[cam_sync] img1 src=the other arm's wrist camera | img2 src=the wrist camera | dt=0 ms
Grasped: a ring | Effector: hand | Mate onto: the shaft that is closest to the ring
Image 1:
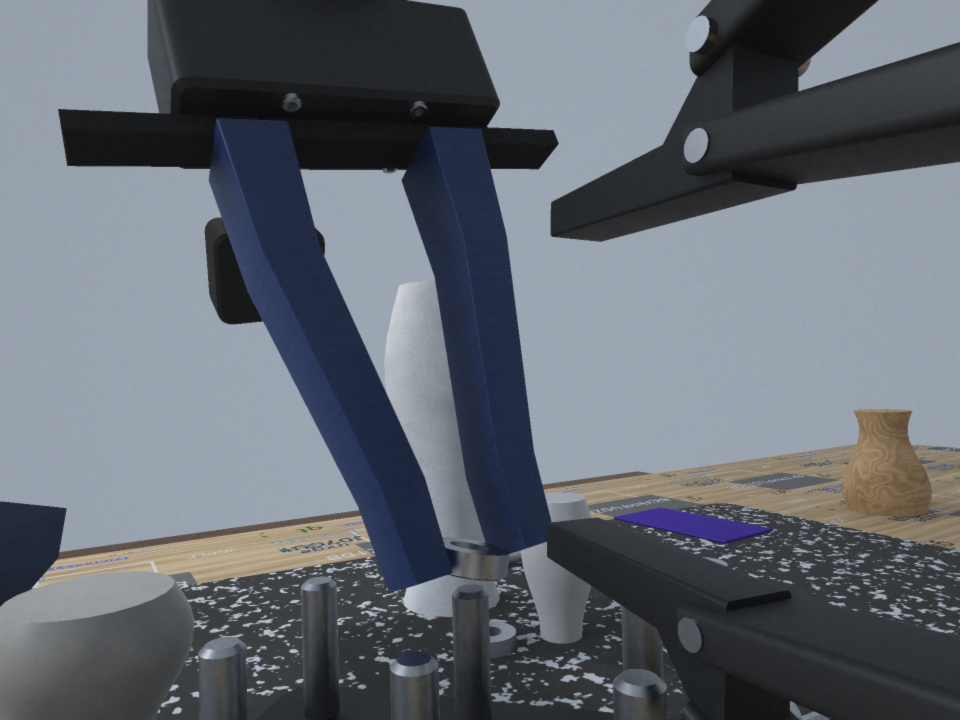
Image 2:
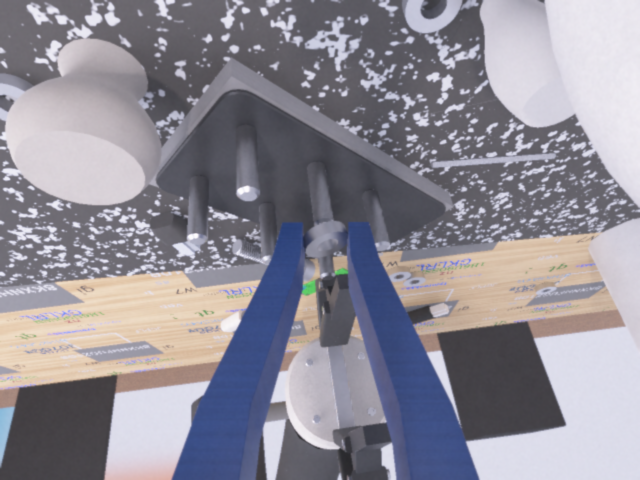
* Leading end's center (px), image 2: x=323, y=234
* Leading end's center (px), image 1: x=465, y=570
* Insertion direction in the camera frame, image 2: [-0.12, -0.86, 0.49]
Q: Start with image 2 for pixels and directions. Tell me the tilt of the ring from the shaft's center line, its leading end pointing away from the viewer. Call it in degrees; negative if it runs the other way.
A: -1
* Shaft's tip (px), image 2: x=324, y=225
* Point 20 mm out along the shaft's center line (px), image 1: x=467, y=499
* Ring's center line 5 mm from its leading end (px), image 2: x=327, y=244
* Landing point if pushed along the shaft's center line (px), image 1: x=465, y=588
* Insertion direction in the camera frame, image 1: [0.03, 1.00, -0.01]
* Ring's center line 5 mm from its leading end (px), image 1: x=468, y=547
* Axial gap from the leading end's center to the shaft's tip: 4.2 mm
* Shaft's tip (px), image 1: x=470, y=588
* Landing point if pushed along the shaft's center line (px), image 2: x=322, y=225
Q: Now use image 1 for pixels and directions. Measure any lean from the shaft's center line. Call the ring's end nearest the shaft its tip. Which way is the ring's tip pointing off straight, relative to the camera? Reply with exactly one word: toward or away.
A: toward
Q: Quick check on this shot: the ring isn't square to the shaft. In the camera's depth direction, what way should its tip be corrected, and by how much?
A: Away from the camera, 5°
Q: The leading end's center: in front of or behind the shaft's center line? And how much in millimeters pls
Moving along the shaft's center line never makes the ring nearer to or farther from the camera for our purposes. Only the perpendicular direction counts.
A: In front, 0.1 mm
